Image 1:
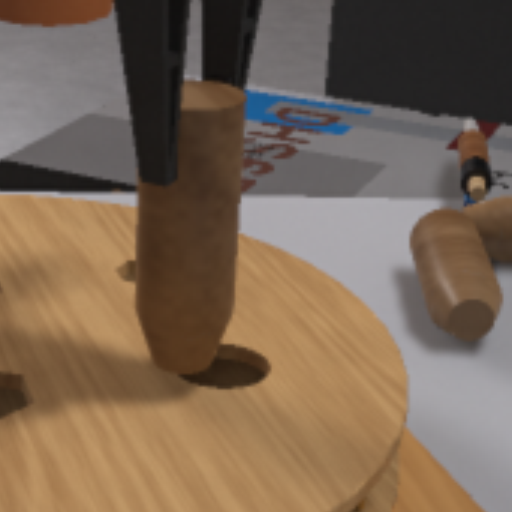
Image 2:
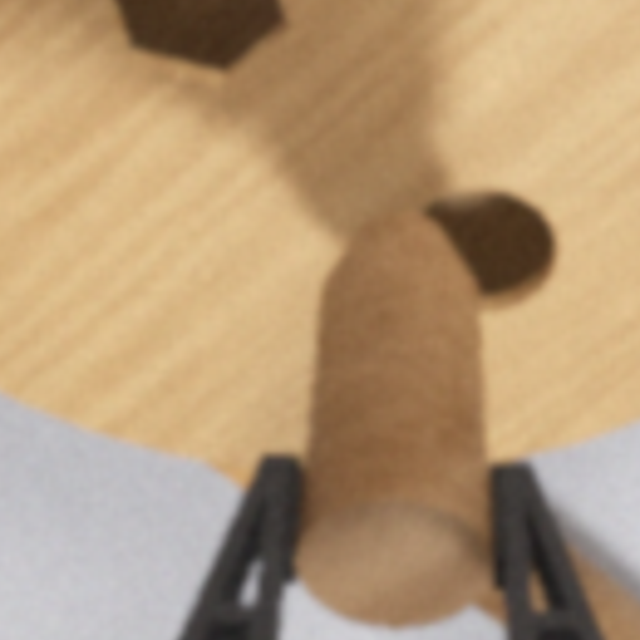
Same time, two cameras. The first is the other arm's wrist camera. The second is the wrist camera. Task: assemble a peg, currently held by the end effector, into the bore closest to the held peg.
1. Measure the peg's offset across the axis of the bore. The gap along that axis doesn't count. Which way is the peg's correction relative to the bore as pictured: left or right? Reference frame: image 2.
Right
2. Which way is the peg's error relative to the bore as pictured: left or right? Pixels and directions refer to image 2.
Left
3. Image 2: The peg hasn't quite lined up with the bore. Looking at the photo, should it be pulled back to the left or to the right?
It should be pulled back to the right.
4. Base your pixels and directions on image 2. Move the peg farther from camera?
Yes
